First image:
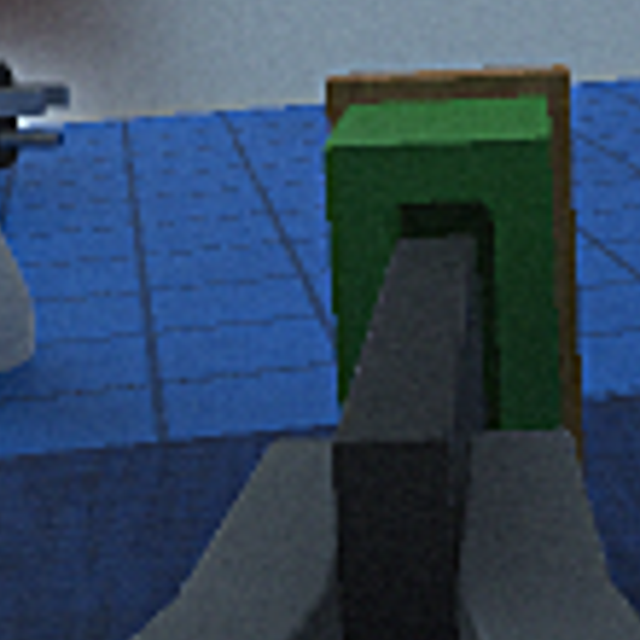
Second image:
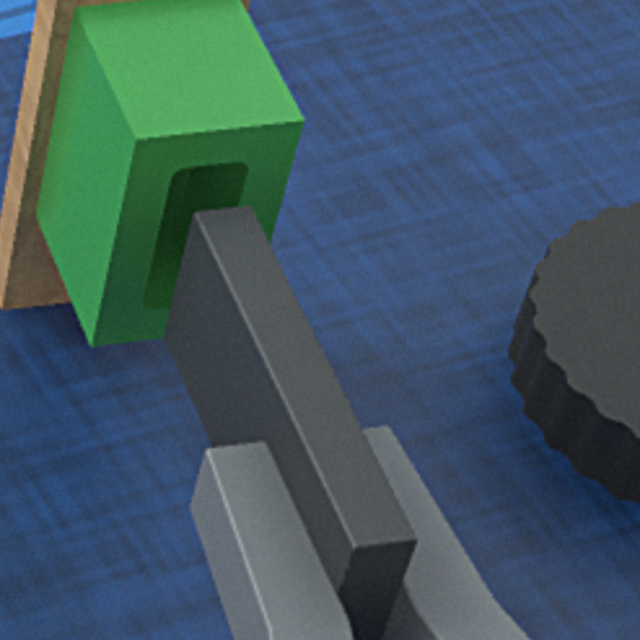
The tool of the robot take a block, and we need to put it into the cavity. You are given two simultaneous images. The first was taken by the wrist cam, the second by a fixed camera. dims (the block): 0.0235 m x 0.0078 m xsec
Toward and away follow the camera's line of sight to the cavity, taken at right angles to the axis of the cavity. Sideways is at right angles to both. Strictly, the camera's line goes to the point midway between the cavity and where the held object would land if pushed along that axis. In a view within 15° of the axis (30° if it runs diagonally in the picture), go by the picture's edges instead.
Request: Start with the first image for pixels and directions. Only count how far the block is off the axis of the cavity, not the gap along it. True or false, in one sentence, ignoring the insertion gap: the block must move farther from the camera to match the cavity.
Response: False, it must not move farther from the camera.
